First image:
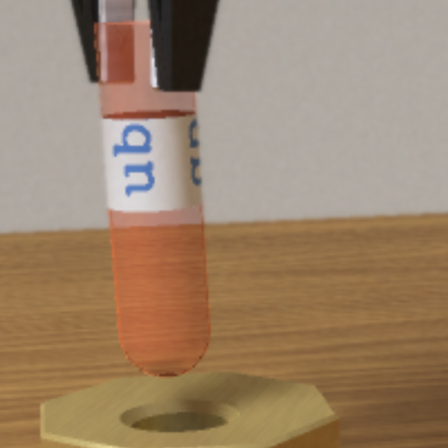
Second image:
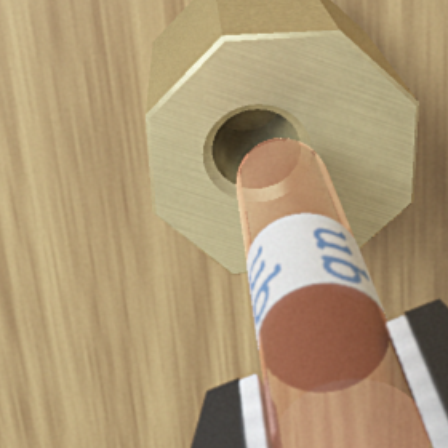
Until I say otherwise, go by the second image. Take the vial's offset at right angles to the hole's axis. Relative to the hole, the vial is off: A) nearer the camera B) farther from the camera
A

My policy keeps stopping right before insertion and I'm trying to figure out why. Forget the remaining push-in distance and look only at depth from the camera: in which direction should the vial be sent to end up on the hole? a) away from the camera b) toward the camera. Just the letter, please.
a

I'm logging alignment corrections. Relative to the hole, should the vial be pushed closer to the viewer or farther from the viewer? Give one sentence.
It should be pushed farther from the viewer.

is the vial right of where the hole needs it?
yes

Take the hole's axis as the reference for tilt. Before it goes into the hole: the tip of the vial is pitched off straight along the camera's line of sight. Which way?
Away from the lens

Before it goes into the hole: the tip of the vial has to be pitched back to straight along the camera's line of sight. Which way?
Toward the lens

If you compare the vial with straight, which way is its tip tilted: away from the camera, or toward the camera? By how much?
Away from the camera, 2 degrees
